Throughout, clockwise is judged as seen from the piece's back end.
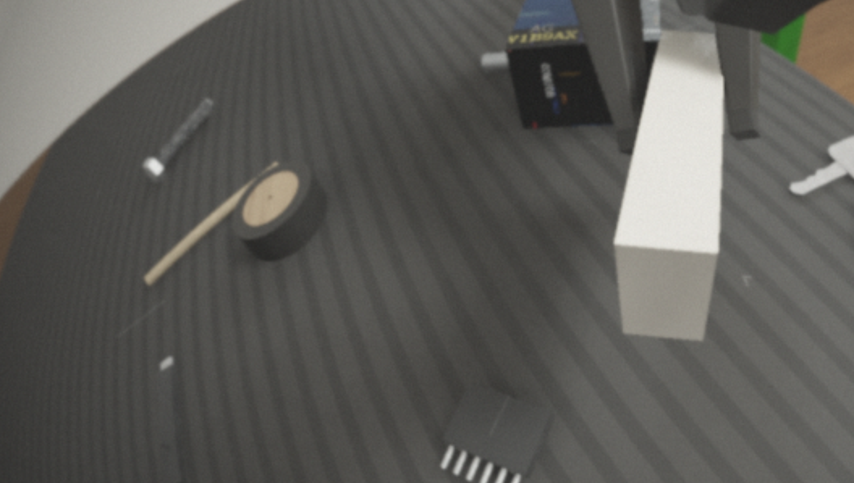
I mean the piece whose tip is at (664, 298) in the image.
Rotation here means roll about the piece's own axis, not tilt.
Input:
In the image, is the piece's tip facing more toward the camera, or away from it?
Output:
toward
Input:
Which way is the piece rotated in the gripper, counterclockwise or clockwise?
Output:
counterclockwise
